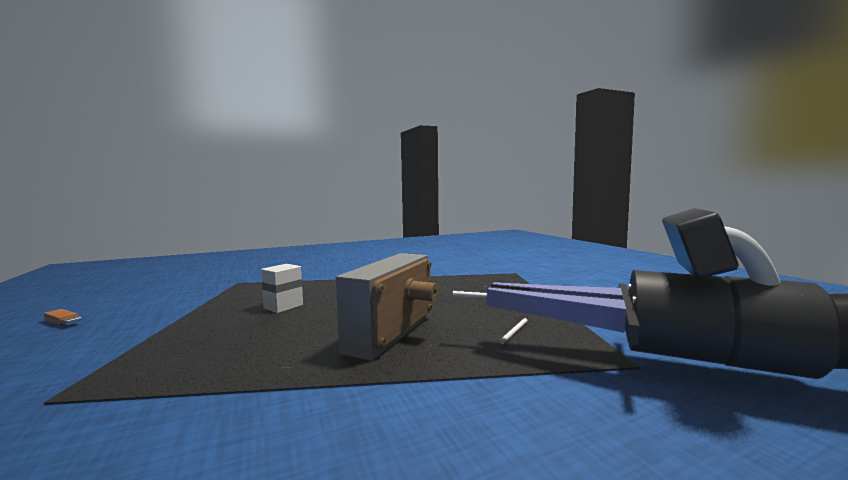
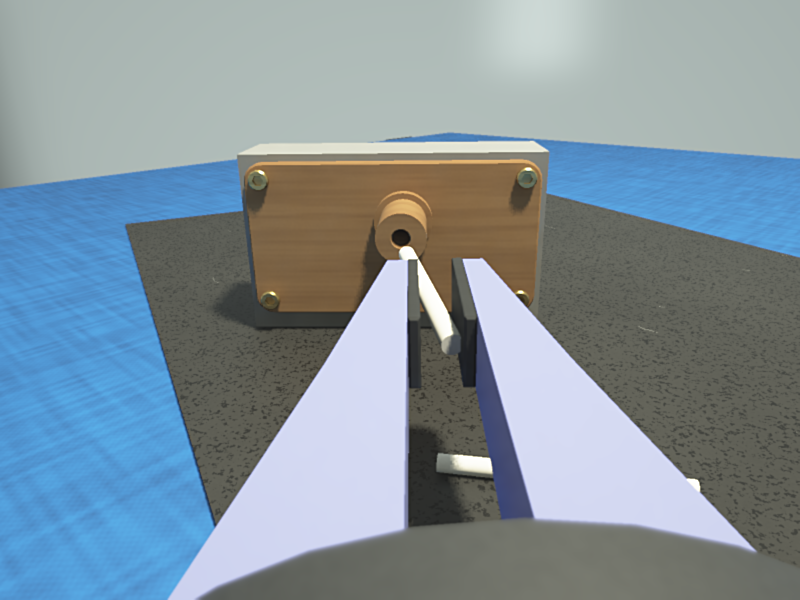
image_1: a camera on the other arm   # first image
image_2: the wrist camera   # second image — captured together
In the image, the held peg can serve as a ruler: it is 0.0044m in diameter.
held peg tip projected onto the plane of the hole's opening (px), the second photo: (407, 239)
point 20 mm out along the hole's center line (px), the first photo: (456, 294)
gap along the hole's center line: 16 mm
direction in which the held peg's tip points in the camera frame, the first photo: [-0.97, -0.03, 0.23]
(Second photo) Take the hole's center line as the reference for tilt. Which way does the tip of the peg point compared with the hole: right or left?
Left
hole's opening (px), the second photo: (400, 238)
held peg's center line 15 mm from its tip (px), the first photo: (470, 294)
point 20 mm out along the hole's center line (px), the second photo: (398, 258)
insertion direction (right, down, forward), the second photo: [0.03, -0.36, 0.93]
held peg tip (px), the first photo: (453, 293)
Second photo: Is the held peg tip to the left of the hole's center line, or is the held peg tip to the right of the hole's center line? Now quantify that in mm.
2 mm right
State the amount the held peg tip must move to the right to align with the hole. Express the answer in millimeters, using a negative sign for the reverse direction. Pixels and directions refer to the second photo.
-2
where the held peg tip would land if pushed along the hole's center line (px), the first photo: (435, 291)
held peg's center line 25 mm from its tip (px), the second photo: (422, 284)
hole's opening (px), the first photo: (435, 292)
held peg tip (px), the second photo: (406, 254)
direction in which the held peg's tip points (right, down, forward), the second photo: [-0.15, -0.36, 0.92]
